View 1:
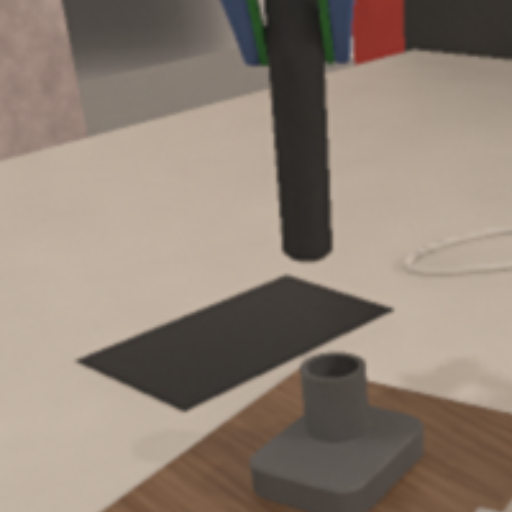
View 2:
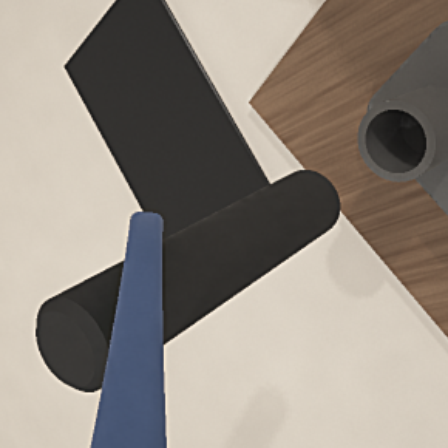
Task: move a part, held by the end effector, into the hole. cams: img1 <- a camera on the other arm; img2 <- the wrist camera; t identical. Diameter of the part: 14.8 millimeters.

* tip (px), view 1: (307, 253)
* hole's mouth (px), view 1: (332, 366)
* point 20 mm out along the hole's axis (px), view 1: (328, 307)
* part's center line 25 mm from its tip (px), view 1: (303, 171)
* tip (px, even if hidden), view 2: (311, 200)
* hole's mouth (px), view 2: (394, 141)
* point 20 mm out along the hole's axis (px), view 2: (353, 160)
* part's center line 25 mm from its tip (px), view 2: (251, 236)
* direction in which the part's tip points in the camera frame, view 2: [0.62, -0.30, 0.72]
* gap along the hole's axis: 37.5 mm
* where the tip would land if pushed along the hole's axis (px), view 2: (394, 160)
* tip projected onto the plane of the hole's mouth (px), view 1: (317, 368)

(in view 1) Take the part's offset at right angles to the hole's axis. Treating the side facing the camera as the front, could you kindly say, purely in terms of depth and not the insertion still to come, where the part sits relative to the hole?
In front of it

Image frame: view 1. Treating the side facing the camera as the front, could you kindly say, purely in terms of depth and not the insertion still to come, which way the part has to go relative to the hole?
Toward the back

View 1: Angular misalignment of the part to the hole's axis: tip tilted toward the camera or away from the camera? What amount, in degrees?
6° away

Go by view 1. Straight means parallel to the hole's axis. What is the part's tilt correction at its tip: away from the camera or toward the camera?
The tip needs 6° toward the camera.

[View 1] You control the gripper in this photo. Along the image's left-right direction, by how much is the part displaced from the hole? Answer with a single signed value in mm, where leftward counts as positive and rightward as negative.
+4.8 mm

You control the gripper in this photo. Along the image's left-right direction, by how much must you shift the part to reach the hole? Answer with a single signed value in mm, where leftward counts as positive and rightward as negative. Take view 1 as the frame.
-4.8 mm

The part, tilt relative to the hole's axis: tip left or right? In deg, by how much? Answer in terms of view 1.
1° left
